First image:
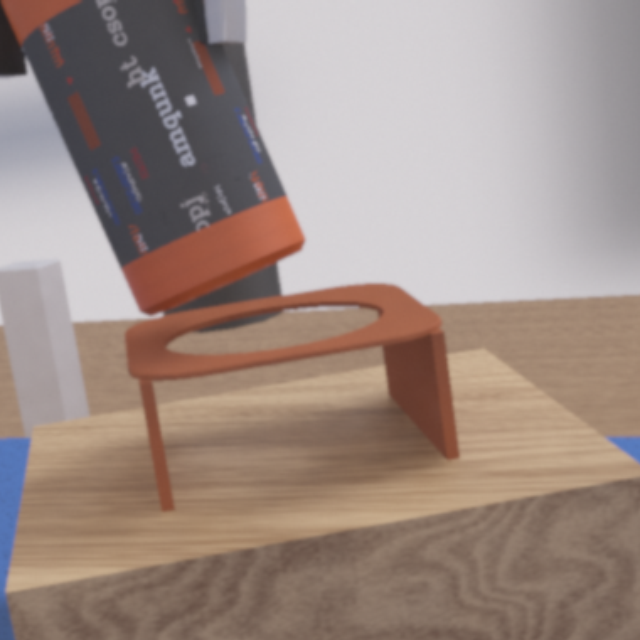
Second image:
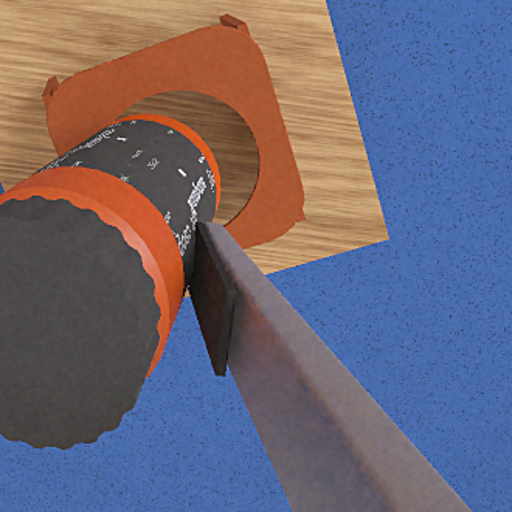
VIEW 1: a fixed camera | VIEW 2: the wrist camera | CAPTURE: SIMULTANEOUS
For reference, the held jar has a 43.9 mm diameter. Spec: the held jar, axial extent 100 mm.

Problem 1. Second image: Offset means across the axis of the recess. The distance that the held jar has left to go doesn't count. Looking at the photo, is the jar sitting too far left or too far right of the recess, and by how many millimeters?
Too far left, 9.6 mm
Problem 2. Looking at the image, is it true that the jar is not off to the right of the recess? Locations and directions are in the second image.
Yes
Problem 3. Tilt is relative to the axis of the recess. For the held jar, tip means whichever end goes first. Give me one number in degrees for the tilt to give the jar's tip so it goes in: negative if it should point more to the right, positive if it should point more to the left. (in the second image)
+15°
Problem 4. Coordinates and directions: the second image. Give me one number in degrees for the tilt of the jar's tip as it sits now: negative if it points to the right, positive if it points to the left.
-15°
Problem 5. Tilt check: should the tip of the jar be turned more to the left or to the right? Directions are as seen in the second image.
left
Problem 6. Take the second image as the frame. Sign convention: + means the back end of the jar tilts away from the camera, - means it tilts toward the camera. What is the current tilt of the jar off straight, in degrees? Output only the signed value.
-10
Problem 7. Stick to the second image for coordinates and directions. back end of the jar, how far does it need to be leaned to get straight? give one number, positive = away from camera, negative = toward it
+10°
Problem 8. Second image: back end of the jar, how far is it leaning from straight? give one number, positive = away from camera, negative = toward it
-10°
